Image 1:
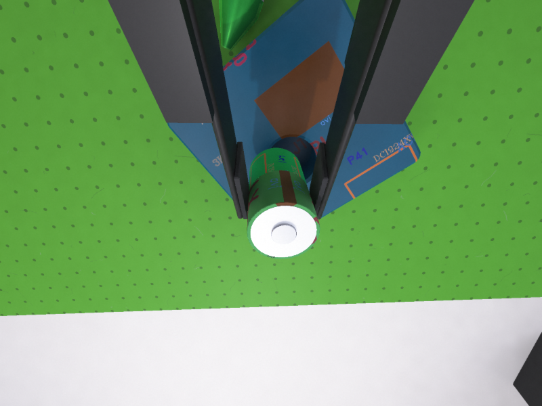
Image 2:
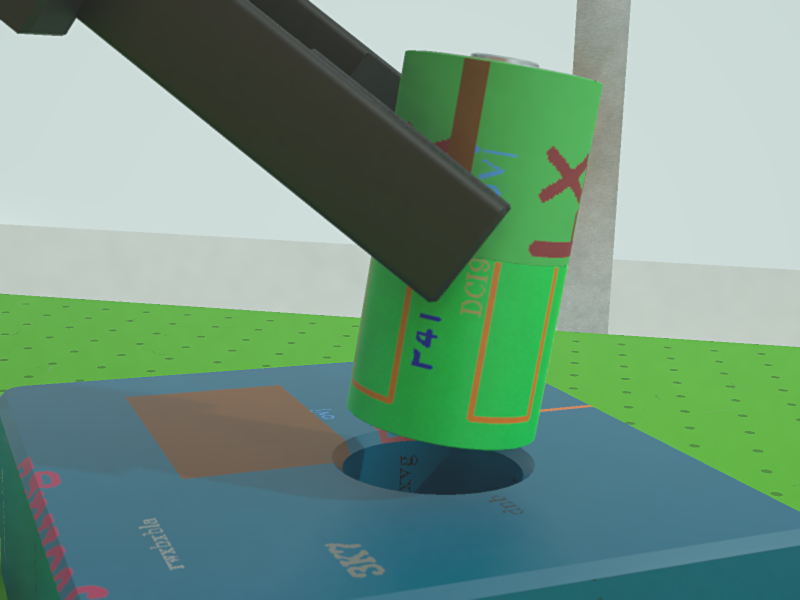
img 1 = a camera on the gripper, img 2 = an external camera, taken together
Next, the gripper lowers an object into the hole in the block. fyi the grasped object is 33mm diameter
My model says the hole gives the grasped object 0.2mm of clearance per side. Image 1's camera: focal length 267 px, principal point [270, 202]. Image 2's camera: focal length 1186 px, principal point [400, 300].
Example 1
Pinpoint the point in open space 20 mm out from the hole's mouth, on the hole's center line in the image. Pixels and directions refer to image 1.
[293, 172]
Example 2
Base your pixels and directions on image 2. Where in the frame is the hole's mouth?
[433, 458]
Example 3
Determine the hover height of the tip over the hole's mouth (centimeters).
1.08 cm
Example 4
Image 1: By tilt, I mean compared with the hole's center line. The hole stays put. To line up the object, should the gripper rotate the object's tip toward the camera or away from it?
Rotate the tip 7° away from the camera.
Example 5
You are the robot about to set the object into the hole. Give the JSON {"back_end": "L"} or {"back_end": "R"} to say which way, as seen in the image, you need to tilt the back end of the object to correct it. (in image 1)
{"back_end": "L"}
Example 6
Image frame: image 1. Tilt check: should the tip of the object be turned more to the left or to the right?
right
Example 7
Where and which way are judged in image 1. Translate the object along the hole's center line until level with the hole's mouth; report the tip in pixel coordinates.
[275, 166]
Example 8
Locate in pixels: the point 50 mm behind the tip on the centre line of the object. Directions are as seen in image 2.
[492, 132]
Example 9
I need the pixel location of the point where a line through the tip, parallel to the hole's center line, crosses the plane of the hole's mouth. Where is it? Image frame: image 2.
[437, 480]
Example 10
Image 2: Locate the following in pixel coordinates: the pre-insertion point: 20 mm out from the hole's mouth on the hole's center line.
[437, 353]
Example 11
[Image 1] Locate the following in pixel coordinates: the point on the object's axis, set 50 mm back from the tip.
[281, 218]
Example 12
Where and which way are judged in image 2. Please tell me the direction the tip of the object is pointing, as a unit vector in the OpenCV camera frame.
[-0.17, 0.97, 0.16]
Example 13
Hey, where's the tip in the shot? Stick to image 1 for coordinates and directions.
[275, 172]
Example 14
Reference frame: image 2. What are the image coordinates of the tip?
[440, 420]
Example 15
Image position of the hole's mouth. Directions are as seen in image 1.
[292, 162]
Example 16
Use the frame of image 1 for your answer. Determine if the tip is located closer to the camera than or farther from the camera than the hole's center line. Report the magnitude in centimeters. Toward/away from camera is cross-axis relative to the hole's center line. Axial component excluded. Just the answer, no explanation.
farther, 0.20 cm
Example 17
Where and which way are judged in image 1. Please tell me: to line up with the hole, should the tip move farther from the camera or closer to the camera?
closer
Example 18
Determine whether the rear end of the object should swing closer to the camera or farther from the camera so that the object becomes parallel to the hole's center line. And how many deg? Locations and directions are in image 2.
closer, 2°
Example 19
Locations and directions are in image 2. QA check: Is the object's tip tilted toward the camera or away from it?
The tip is tilted 2° toward the camera.
